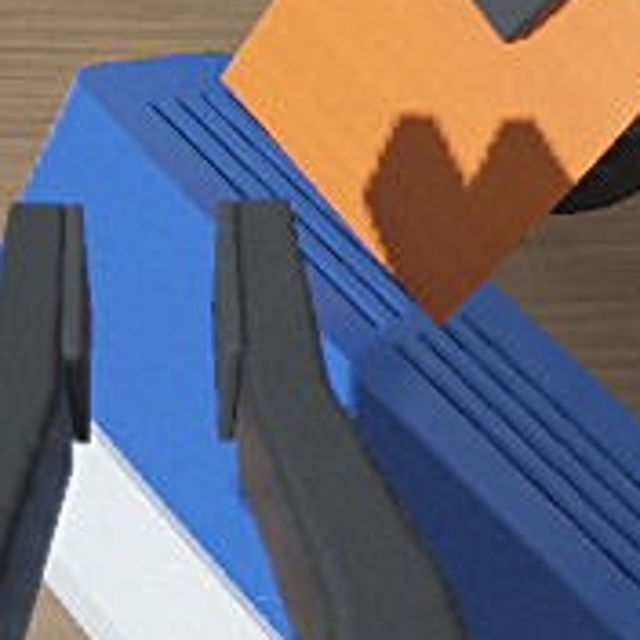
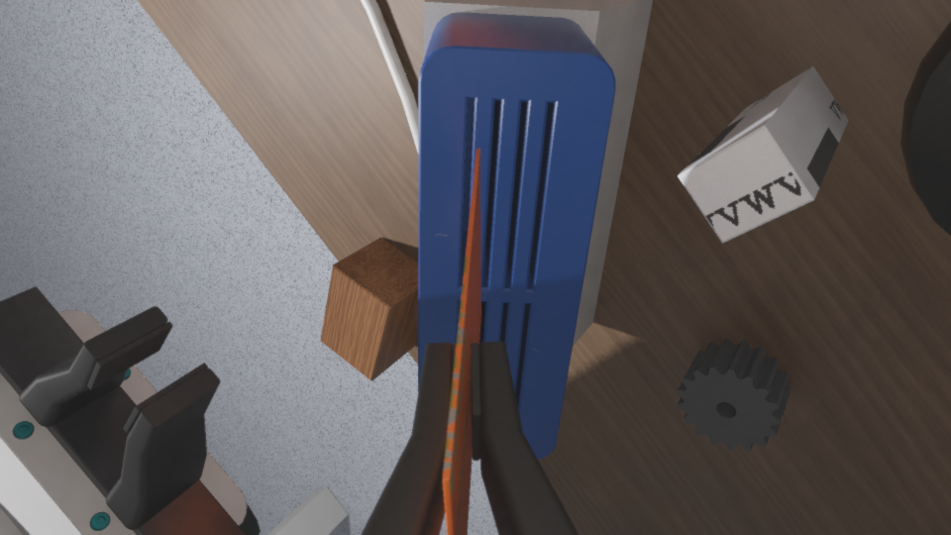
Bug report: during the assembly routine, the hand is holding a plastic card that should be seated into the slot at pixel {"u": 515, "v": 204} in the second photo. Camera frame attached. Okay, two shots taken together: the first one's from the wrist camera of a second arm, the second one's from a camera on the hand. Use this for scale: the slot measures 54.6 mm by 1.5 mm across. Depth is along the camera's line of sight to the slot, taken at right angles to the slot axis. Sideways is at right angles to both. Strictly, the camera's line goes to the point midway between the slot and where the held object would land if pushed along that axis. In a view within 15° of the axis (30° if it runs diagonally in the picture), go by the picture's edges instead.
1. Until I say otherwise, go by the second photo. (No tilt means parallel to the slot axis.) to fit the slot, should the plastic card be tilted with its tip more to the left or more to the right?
left

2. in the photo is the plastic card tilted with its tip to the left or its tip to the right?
right

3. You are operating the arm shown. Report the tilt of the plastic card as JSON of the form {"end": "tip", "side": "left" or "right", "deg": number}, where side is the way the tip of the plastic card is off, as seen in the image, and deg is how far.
{"end": "tip", "side": "right", "deg": 3}

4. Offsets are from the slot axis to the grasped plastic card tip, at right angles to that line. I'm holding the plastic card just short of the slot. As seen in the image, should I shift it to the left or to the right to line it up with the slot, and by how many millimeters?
To the right, 10.0 mm

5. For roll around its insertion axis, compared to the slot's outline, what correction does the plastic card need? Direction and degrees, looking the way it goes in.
Clockwise 3°

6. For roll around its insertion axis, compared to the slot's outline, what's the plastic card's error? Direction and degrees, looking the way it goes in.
Counterclockwise 3°

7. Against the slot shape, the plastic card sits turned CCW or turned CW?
CCW

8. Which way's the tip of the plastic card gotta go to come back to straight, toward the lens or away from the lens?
Away

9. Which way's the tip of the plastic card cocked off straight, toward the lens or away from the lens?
Toward

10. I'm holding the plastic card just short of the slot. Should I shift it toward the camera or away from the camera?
I should shift it toward the camera.

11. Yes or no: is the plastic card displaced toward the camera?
No
